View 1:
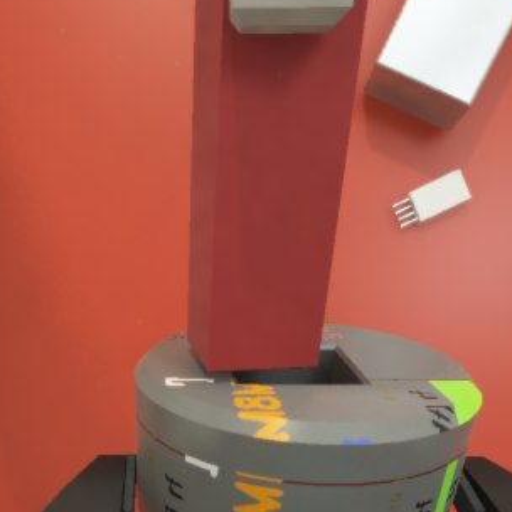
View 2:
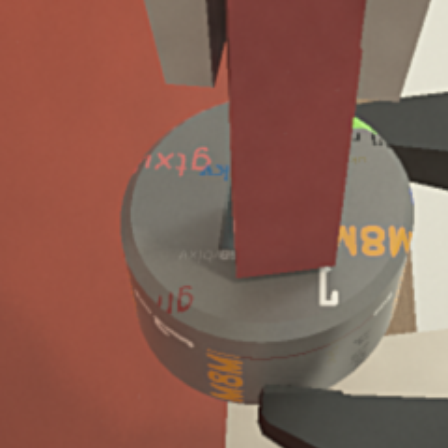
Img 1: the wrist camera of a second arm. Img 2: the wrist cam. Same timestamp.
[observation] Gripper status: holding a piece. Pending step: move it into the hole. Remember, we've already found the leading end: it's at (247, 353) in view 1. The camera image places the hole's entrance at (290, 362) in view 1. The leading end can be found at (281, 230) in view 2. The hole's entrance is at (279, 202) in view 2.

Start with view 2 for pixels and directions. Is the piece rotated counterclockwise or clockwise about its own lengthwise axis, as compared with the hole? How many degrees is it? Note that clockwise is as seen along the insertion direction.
counterclockwise, 8 degrees
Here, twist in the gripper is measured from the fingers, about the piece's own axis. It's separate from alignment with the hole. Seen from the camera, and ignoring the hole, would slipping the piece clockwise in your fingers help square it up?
Yes
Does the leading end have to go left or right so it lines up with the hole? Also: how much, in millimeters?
left, 0.6 mm
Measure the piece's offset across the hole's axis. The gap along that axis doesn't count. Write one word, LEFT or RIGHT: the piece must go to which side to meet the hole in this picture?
LEFT
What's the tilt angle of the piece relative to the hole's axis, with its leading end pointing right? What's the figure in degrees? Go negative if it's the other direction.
0
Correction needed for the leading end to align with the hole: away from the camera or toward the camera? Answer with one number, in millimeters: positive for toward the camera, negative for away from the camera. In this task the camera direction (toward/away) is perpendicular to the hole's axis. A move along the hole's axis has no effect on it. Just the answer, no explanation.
-7.7
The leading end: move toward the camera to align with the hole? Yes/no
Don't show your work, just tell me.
no
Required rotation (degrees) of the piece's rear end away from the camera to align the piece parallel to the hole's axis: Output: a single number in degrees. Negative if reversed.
0
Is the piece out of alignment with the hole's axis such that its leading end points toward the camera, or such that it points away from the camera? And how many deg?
0 degrees
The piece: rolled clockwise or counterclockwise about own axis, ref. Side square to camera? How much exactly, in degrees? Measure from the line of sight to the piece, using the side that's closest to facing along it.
counterclockwise, 8 degrees
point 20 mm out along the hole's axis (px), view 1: (304, 238)
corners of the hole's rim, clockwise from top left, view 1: (226, 345), (334, 345), (367, 383), (238, 382)
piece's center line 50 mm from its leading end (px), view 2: (289, 33)
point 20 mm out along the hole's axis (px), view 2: (281, 136)
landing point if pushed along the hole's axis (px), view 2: (281, 236)
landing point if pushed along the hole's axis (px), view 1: (247, 363)
